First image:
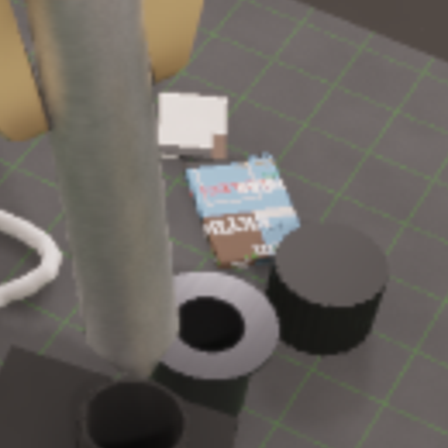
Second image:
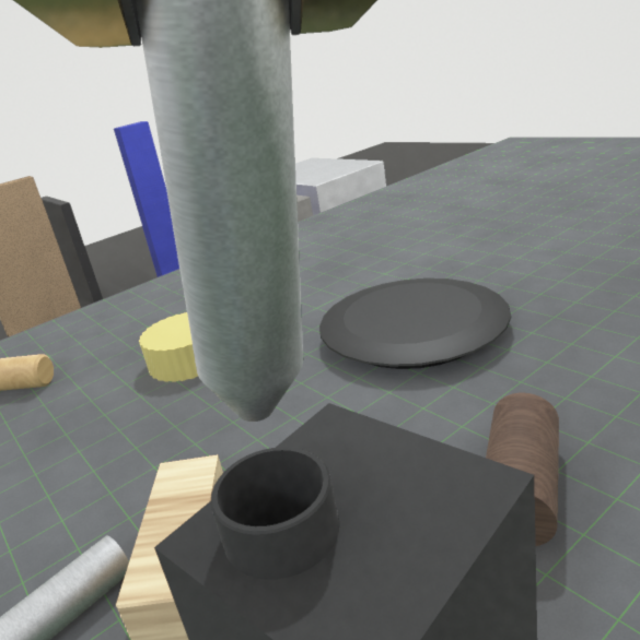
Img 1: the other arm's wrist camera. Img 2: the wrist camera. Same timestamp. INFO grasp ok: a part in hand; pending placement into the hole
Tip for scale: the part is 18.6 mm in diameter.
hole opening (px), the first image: (134, 420)
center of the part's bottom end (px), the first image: (137, 366)
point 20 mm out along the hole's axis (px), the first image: (142, 361)
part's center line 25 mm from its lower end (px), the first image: (124, 276)
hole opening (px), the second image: (269, 485)
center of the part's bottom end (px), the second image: (254, 408)
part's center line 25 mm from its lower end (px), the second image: (242, 292)
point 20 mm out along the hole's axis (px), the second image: (248, 401)
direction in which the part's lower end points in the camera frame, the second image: [0.05, 0.84, 0.53]
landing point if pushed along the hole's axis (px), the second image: (274, 485)
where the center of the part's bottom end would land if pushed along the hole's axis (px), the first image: (130, 421)

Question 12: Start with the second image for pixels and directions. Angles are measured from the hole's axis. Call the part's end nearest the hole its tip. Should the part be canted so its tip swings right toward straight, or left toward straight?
Right

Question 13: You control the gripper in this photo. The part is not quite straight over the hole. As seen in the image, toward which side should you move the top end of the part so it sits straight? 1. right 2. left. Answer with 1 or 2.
2

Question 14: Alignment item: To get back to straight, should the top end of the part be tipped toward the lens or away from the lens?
The top end should be tipped 10° away from the lens.

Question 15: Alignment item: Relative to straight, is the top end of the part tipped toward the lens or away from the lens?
The top end is tipped 10° toward the lens.

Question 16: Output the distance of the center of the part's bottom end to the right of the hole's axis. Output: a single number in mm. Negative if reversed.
0.8

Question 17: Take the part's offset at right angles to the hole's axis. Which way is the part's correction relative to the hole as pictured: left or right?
Left

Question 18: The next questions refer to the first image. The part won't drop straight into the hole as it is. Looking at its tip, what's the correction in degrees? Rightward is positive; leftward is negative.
-11°
